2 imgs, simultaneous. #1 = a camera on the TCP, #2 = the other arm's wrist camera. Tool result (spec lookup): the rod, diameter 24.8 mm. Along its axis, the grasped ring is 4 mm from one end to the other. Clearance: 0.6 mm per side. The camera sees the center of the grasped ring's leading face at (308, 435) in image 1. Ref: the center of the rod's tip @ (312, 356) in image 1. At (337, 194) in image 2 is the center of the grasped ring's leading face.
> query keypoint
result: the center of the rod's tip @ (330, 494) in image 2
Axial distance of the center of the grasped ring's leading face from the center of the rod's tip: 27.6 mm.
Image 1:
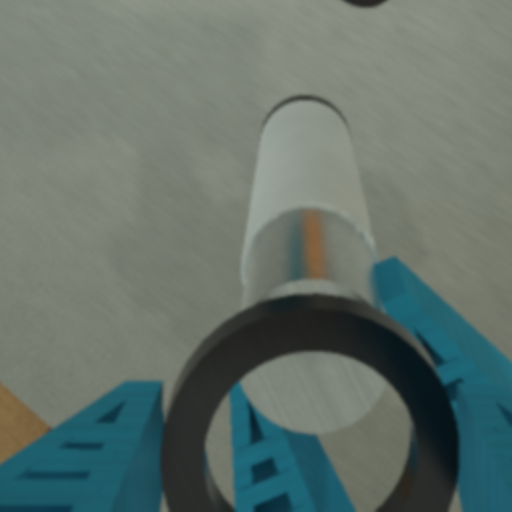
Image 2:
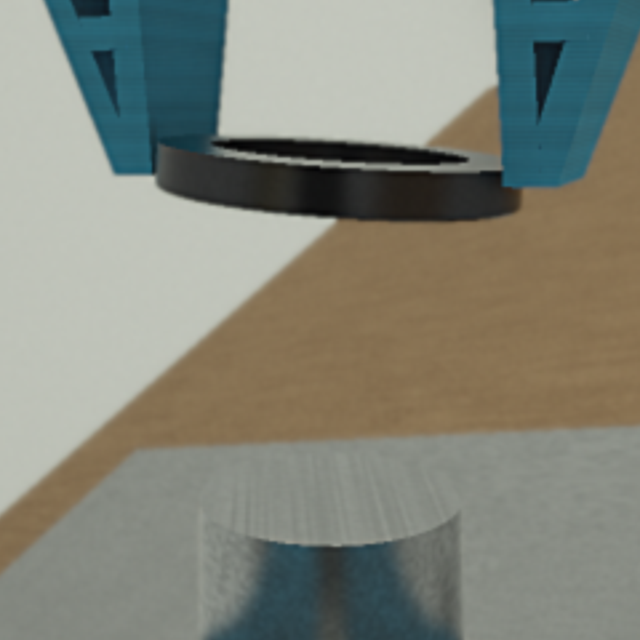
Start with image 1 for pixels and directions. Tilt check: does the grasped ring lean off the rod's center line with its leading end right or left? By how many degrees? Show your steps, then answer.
Leading end at (308, 435)
10 mm back along its center line: (315, 489)
If it were straight, that would be at (309, 489)
The difference has a component of 6.2 px right
At about 8.72 px/mm, that's 6.2 / 8.72 = 0.7 mm
Its tail end leans asin(0.7 / 10) = 4° that way, so its leading end points left
Final answer: 4 degrees left
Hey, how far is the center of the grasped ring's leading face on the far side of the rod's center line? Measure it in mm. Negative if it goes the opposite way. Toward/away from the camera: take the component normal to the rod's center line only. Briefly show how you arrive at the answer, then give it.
Image 1: leading end at (308, 435), rod at (312, 356)
Image 2: leading end at (337, 194), rod at (330, 494)
Let g be the gap along the axis, d the offset away from image 1's camera, and s the offset to the right in image 1
s ≈ -1.0 mm
In image 1 it looks 8.9 mm out along the axis: 0.47 g + 0.88 d + 0.01 s = 8.9
In image 2 it looks 27.6 mm out along the axis: 0.95 g - 0.3 d - 0.12 s = 27.6
Solving: g = 27.5 mm, d = -4.6 mm
Final answer: -4.6
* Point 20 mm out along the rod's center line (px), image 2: (329, 278)
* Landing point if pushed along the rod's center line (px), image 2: (338, 477)
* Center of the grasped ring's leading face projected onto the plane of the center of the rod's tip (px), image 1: (306, 327)
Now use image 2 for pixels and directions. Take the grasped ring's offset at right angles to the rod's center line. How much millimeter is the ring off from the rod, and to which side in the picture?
0.8 mm to the right
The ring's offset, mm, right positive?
0.8 mm
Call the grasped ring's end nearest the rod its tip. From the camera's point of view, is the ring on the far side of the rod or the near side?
The far side
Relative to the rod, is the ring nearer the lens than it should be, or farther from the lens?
Farther
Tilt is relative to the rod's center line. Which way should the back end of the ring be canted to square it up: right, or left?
It should be canted left.
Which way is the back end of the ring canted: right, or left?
It's canted right.
